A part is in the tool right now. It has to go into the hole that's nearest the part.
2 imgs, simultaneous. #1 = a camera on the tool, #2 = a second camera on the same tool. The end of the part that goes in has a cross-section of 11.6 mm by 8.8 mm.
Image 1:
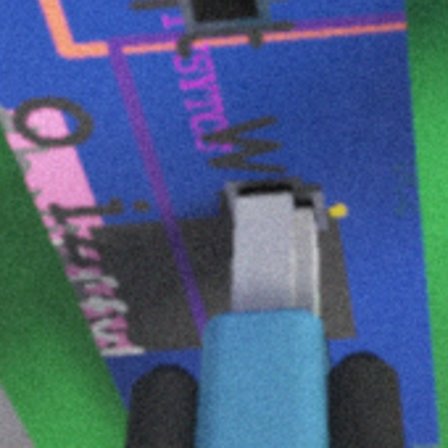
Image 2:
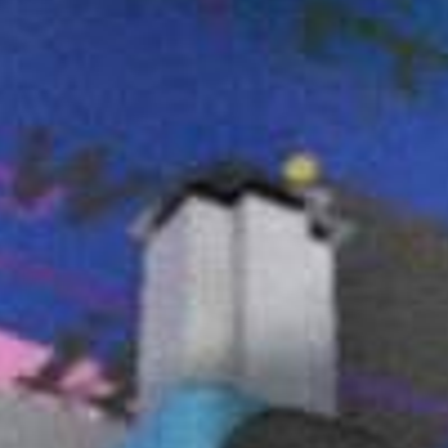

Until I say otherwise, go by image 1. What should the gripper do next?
It's lined up and straight, so guide it straight in.
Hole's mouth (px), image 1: (270, 214)
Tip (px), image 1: (270, 222)
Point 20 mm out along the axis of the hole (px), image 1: (267, 378)
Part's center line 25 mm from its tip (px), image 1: (267, 441)
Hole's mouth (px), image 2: (240, 228)
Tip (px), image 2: (238, 243)
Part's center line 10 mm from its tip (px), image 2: (237, 375)
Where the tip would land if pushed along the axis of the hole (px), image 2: (239, 227)
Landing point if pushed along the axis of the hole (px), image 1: (270, 213)
